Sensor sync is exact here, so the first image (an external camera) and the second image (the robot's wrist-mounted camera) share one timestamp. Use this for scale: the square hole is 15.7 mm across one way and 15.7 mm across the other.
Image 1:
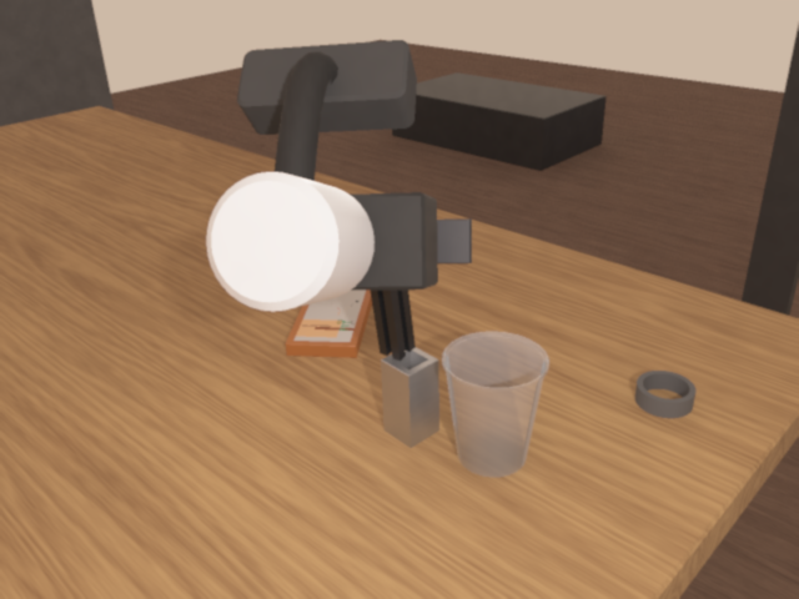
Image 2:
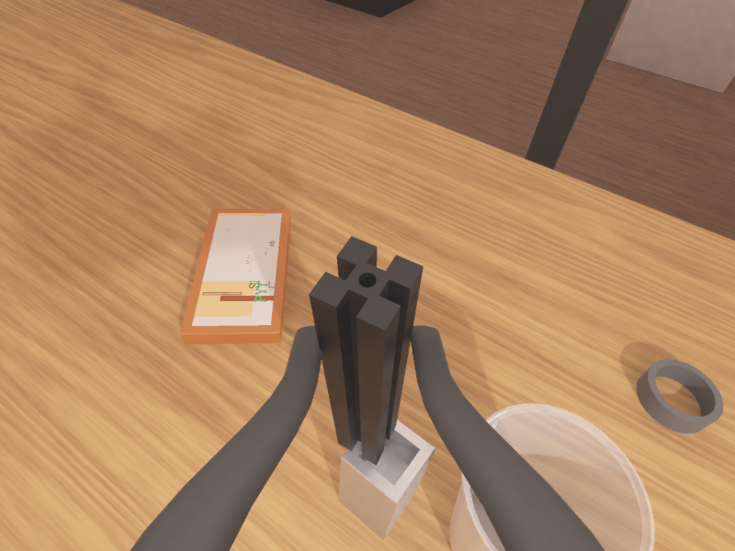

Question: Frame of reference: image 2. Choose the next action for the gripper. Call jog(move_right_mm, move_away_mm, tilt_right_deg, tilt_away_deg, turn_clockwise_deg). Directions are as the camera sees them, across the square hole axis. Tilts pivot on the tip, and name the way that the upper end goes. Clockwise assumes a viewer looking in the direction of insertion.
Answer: jog(8.7, -3.2, 2, 7, 10)

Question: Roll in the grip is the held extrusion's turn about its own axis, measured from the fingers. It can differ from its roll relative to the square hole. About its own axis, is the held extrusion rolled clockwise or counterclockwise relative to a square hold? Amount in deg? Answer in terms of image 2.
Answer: Clockwise, 29°
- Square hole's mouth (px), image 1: x=409, y=359
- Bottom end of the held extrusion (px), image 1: x=397, y=350
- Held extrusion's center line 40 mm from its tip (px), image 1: x=389, y=293
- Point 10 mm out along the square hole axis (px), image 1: x=409, y=344
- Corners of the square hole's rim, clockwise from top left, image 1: x=390, y=359, x=410, y=349, x=428, y=359, x=409, y=370
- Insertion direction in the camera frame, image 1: [0.03, 0.89, 0.46]
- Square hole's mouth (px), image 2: x=389, y=452
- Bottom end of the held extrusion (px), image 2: x=367, y=434
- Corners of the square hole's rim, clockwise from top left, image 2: x=384, y=422, x=420, y=449, x=394, y=485, x=357, y=455
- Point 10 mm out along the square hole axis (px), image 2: x=392, y=441
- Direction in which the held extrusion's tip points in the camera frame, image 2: [0.00, 0.57, 0.82]
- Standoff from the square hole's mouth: 2.6 mm
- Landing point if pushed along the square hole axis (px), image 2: x=366, y=437
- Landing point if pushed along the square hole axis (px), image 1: x=397, y=353

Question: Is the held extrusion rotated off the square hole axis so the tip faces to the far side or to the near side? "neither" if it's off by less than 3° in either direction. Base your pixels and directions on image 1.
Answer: Far side

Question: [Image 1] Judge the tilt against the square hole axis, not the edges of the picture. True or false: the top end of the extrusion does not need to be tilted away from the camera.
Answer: False
